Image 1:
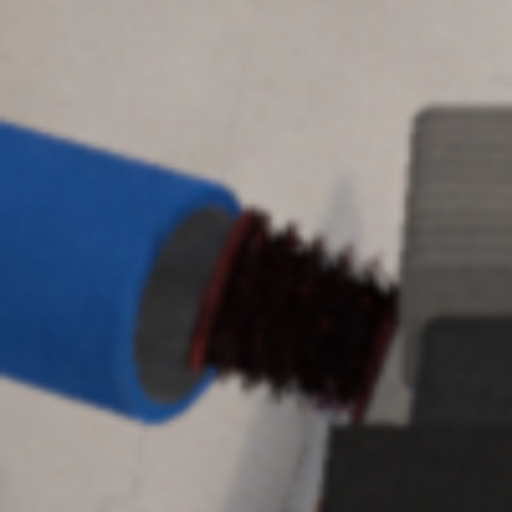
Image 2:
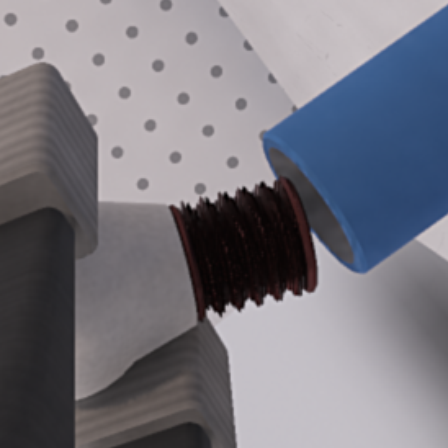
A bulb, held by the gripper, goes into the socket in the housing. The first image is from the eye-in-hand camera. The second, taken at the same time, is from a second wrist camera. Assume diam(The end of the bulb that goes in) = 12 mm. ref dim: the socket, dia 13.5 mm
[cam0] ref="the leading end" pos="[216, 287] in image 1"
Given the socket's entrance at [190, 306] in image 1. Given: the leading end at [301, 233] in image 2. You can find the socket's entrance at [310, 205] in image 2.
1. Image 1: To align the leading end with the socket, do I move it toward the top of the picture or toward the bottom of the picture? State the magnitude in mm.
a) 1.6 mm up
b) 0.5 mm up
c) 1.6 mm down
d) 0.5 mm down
c

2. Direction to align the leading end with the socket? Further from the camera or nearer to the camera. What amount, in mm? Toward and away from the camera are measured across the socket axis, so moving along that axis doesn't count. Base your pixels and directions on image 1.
1.4 mm further

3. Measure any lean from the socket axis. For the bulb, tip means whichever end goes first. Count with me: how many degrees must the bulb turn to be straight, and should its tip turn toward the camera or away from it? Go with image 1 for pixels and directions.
21 degrees, away from the camera.
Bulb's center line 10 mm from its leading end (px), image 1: [362, 342]
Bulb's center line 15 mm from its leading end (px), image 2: [150, 272]
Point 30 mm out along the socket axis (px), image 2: [53, 388]
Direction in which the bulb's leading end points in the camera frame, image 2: [0.97, -0.24, 0.06]
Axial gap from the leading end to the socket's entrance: 2.1 mm
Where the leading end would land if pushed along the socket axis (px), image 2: [318, 221]
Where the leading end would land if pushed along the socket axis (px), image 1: [188, 279]
